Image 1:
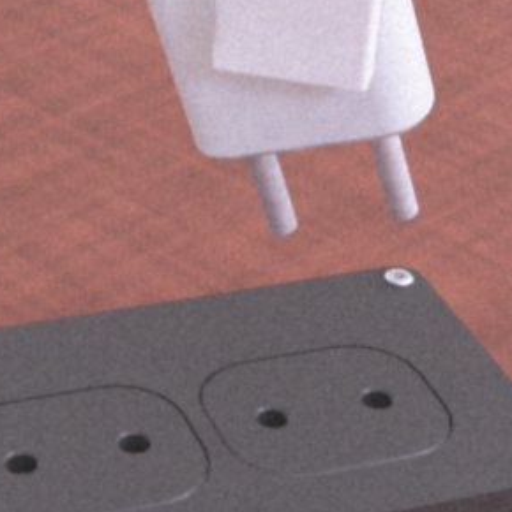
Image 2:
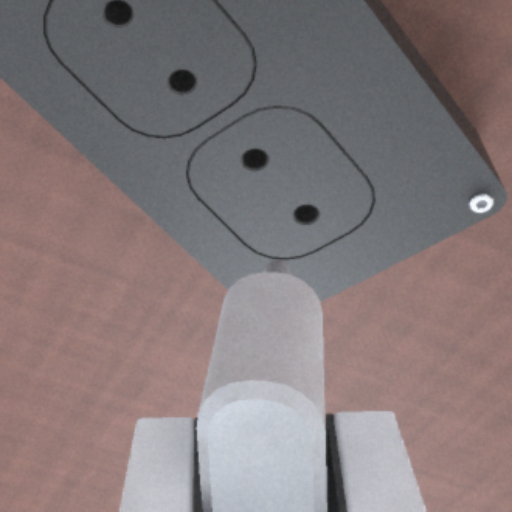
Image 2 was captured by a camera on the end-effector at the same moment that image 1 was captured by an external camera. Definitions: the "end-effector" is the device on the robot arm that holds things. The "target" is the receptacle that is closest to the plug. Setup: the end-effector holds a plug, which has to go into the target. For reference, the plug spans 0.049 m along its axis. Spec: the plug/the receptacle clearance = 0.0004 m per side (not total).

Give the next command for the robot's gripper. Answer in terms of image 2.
Tilt the plug's tail end 5 deg right and 20 deg away from the camera, pivoting on its tip. Turn it 34 deg counterclockwise, as seen from its tail end. Shift the plug 3 mm right and 1 mm away from the camera. Then push it straight in.

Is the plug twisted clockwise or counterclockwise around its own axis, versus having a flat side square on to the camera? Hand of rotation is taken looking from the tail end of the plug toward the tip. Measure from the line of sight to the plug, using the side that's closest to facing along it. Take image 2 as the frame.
Counterclockwise
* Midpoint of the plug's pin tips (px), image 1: (343, 222)
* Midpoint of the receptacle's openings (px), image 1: (325, 407)
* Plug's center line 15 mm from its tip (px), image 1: (319, 140)
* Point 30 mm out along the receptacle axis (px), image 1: (346, 255)
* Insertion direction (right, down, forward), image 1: [-0.04, 0.80, 0.60]
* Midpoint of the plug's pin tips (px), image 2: (279, 319)
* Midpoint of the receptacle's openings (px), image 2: (281, 188)
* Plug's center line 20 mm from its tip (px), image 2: (274, 383)
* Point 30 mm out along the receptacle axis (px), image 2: (293, 290)
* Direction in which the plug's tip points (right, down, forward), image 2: [0.17, -0.27, 0.95]
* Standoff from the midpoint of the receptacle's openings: 38 mm
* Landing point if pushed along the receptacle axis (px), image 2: (266, 185)
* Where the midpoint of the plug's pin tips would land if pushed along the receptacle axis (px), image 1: (317, 417)
